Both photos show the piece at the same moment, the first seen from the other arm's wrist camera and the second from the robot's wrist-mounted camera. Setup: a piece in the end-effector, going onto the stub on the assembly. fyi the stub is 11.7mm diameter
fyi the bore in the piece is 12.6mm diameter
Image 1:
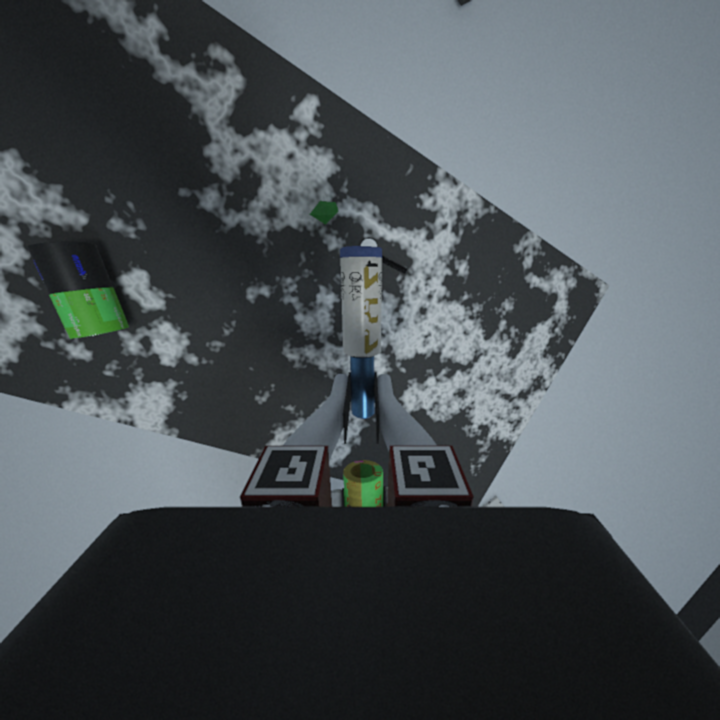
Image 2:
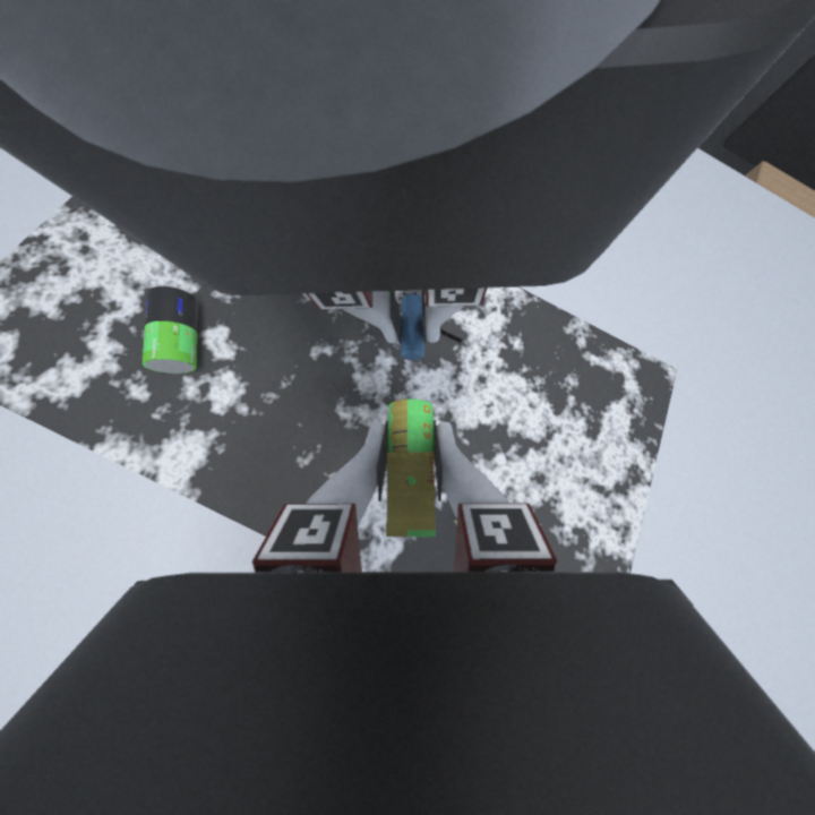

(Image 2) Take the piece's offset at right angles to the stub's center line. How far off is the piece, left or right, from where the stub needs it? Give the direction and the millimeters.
1 mm left
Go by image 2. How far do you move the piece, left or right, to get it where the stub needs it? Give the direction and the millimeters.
1 mm right
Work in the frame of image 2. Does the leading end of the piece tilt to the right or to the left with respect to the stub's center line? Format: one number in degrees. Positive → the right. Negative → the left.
0
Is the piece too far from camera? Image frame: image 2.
No
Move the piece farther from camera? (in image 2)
Yes
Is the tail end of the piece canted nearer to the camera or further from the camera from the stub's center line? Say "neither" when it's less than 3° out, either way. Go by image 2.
Nearer
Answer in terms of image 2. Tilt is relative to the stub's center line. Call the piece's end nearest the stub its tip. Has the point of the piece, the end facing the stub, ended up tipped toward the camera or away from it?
Away from it
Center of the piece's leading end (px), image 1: (363, 470)
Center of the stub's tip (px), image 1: (363, 414)
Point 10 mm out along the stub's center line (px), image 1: (363, 432)
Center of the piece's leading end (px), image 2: (410, 406)
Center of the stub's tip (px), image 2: (412, 357)
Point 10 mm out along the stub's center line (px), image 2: (412, 376)
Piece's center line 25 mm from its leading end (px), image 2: (411, 463)
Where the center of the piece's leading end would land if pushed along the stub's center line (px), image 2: (410, 350)
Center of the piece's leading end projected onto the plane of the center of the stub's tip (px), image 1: (362, 422)
